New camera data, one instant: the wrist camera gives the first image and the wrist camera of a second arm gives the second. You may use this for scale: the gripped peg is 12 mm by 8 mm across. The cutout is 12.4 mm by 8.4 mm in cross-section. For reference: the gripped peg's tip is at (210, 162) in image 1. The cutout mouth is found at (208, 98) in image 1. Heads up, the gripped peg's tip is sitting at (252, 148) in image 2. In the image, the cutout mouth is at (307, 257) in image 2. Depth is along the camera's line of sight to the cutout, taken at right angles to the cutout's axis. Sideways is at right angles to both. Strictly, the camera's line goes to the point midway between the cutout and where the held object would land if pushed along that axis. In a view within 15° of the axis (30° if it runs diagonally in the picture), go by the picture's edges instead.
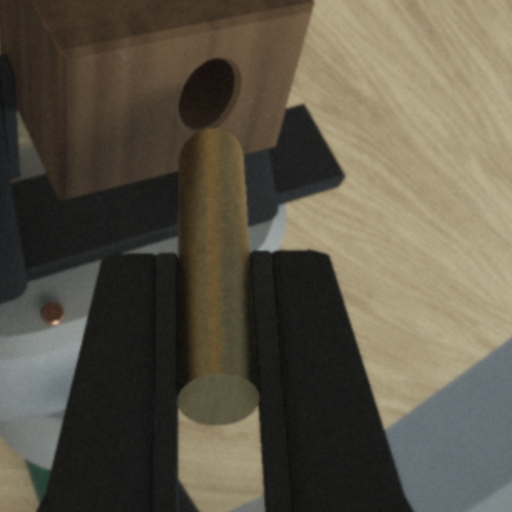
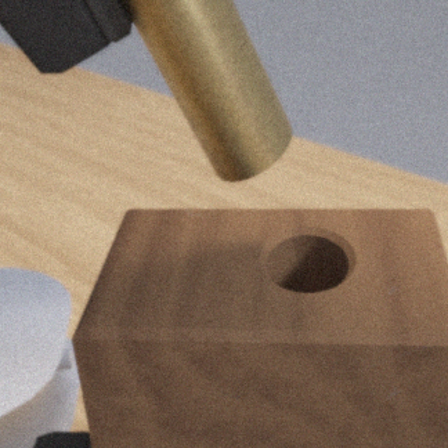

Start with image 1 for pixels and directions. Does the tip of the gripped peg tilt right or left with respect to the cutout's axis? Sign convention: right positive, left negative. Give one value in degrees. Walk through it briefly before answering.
Tip at (210, 162)
30 mm back along its center line: (217, 385)
If it were straight, that would be at (341, 360)
The difference has a component of 114.4 px left
At about 9.9 px/mm, that's 114.4 / 9.9 = 11.6 mm
Its tail end leans asin(11.6 / 30) = 23° that way, so its tip points right
Final answer: +23
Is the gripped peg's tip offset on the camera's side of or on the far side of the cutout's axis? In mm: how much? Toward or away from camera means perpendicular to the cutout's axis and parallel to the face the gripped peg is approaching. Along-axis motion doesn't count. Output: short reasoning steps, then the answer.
Image 1: tip at (210, 162), cutout at (208, 98)
Image 2: tip at (252, 148), cutout at (307, 257)
Let g be the gap along the axis, d the offset away from image 1's camera, and s the offset to the right in image 1
s ≈ -4.5 mm
In image 1 it looks 6.6 mm out along the axis: 0.76 g + 0.65 d + 0.02 s = 6.6
In image 2 it looks 10.0 mm out along the axis: 0.88 g - 0.41 d + 0.26 s = 10.0
Solving: g = 11.3 mm, d = -2.9 mm
Final answer: camera's side, 2.9 mm
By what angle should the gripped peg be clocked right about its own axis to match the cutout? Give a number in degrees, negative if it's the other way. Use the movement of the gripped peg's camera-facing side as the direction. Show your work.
Across its tip, its midline runs from (178, 161) to (242, 163)
Matched to the cutout, that would run from (178, 159) to (242, 164)
So it's rolled about 5° left
Final answer: +5
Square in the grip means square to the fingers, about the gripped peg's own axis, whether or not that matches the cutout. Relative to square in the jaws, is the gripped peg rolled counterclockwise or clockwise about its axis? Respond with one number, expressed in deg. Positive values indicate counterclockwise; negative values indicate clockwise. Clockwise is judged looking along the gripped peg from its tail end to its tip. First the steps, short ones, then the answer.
Across its tip, its midline runs from (178, 161) to (242, 163)
Square in the fingers, that would run from (178, 163) to (242, 161)
So it's rolled about 5° clockwise
Final answer: -5
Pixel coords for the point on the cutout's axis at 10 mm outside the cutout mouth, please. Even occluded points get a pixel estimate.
(243, 146)
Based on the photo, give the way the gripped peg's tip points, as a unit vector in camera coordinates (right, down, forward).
[0.05, -0.77, 0.63]
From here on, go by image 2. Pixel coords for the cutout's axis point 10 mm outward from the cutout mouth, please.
(310, 162)
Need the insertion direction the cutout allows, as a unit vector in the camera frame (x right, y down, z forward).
[0.04, 0.79, 0.61]
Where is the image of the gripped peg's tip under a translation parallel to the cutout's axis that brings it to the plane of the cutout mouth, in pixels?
(254, 256)
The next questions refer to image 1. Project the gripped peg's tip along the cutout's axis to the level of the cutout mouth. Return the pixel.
(173, 105)
